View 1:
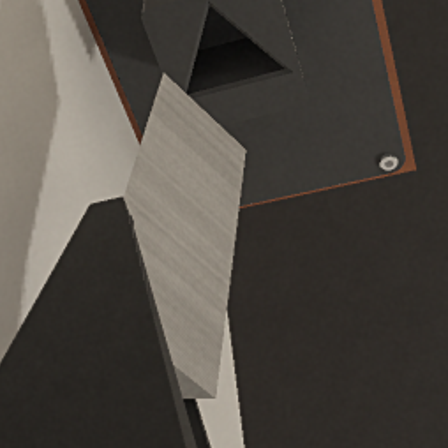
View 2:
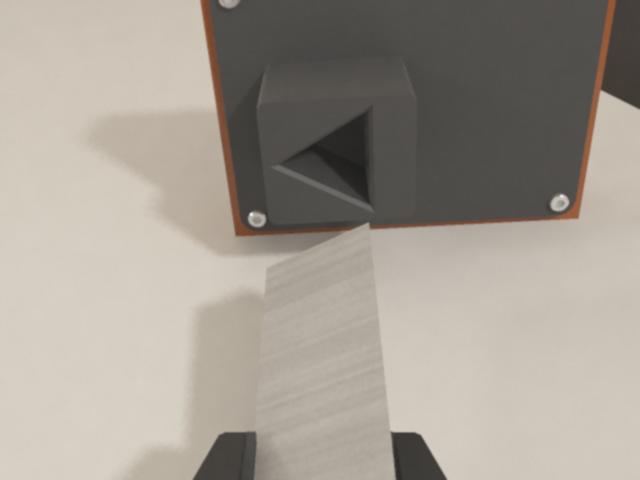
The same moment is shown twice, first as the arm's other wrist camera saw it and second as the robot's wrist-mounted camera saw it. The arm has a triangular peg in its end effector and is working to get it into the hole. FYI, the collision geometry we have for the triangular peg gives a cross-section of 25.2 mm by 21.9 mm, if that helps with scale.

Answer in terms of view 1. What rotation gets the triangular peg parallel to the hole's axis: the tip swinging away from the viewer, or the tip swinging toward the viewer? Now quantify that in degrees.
2° away
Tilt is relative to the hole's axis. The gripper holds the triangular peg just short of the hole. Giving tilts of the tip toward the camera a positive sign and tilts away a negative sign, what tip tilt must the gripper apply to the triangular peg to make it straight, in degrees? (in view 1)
-2°
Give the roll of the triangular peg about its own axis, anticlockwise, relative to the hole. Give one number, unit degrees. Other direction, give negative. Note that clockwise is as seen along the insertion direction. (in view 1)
-3
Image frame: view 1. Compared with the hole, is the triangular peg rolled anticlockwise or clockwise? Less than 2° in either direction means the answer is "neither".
clockwise
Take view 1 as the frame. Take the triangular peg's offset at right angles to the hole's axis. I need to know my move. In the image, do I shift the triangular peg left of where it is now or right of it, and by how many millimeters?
Right of it, 11 mm
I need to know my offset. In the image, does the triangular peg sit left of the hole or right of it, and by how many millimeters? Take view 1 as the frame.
Left of it, 11 mm
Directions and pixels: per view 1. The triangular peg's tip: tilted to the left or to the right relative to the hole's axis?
right
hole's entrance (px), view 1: (226, 59)
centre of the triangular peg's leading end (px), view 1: (181, 129)
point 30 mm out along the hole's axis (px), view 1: (232, 127)
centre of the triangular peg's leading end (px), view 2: (332, 267)
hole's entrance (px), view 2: (339, 163)
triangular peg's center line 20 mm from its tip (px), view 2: (335, 336)
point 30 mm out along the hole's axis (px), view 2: (343, 225)
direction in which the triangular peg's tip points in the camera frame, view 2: [-0.01, -0.65, 0.76]
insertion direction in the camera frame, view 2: [0.00, -0.54, 0.84]
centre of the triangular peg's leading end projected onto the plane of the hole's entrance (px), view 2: (330, 201)
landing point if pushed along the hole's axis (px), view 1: (183, 61)
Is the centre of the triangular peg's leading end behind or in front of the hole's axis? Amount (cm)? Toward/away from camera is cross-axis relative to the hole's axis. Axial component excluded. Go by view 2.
1.1 cm behind
